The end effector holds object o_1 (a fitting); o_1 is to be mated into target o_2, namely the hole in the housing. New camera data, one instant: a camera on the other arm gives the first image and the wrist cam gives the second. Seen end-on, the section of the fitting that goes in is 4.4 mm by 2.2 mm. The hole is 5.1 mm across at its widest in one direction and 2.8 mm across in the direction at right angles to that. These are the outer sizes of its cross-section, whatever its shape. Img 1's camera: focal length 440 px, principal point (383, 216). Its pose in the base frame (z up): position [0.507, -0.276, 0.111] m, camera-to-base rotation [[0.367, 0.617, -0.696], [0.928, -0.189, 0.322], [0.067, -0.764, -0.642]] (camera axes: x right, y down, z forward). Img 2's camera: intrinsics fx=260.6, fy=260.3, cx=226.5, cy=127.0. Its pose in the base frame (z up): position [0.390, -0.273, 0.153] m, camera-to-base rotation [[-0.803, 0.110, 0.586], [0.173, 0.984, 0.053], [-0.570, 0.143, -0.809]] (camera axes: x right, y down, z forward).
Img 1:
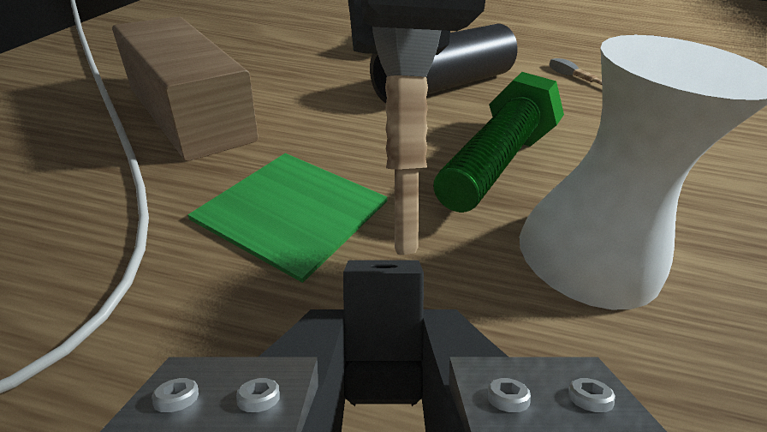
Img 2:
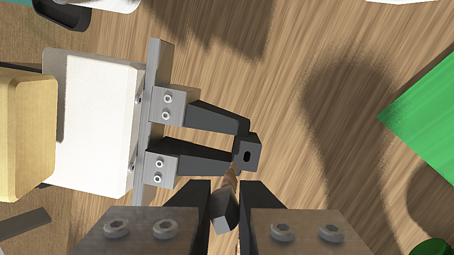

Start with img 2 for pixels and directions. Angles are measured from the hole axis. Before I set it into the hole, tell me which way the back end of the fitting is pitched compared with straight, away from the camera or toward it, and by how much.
Toward the camera by 2°
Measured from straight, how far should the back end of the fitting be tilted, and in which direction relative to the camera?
2°, away from the camera
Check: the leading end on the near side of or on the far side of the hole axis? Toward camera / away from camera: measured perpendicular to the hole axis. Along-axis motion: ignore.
far side
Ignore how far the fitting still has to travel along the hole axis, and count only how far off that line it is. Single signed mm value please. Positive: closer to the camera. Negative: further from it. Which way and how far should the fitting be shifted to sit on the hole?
2.1
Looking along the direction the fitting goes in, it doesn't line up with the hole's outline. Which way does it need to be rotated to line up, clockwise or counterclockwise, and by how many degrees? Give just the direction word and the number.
clockwise 30
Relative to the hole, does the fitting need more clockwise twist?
Yes.
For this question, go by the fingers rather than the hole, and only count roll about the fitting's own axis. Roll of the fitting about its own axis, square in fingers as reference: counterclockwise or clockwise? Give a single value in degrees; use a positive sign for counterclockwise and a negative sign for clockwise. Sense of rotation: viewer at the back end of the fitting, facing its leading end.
21
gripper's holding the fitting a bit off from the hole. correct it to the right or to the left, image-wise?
to the right
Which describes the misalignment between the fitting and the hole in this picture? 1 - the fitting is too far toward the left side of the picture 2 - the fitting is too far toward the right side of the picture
1
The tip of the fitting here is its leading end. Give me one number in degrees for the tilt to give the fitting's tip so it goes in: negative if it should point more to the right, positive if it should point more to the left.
+5°
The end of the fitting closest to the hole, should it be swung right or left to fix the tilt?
It should be swung left.
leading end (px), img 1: (406, 252)
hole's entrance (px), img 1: (383, 266)
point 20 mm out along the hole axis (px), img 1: (383, 158)
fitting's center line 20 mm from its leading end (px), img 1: (406, 136)
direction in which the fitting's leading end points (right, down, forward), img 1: [0.01, 0.98, 0.20]
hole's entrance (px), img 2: (247, 156)
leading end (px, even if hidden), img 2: (233, 165)
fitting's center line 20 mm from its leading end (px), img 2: (230, 182)
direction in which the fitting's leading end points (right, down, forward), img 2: [0.10, -0.19, 0.98]
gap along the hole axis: 3.6 mm
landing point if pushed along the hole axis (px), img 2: (233, 162)
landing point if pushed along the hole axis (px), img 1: (406, 272)
